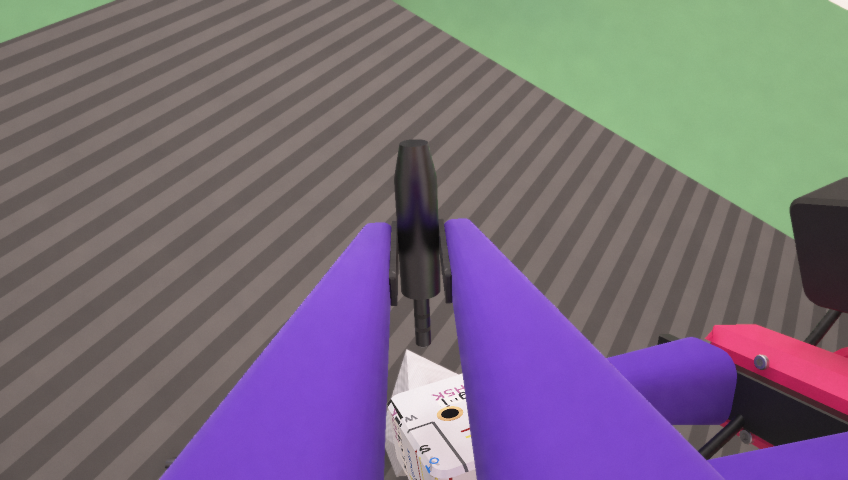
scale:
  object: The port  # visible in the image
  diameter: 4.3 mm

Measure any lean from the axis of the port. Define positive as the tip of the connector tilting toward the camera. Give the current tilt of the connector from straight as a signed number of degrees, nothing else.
-11

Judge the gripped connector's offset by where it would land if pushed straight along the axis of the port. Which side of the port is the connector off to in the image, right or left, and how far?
Left, 3.5 mm

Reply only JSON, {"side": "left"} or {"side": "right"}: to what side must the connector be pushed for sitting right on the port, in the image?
{"side": "right"}

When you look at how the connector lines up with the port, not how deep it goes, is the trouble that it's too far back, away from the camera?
No

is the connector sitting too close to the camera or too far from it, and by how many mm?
too close to the camera, 1.9 mm

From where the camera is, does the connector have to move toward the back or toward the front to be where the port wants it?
back

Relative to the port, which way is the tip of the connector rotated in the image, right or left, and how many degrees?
Left, 6 degrees
